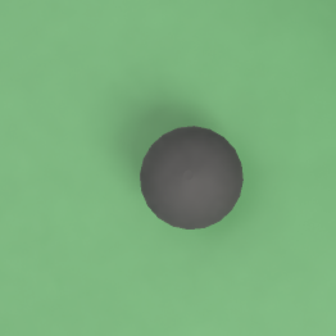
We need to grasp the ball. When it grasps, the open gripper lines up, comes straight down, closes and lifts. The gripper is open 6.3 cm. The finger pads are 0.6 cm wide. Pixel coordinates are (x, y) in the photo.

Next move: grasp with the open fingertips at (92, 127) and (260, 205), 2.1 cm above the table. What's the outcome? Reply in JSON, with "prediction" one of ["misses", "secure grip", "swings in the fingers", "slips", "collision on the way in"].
{"prediction": "secure grip"}
